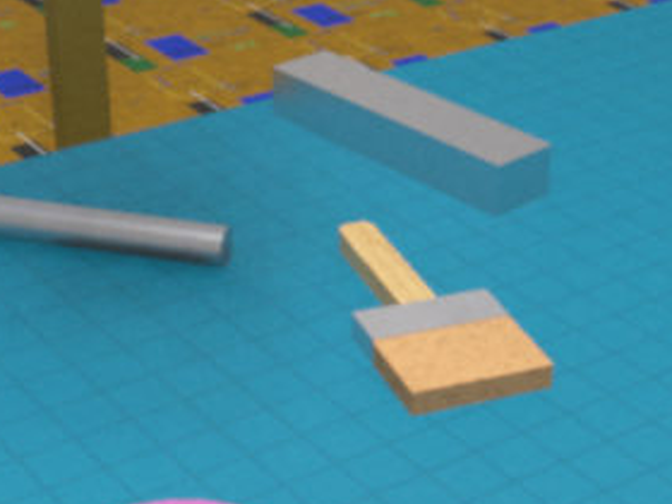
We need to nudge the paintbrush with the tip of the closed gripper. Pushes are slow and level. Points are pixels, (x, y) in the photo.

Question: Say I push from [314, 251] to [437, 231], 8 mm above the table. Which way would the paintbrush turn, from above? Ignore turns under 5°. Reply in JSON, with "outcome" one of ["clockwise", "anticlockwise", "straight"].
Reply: {"outcome": "clockwise"}
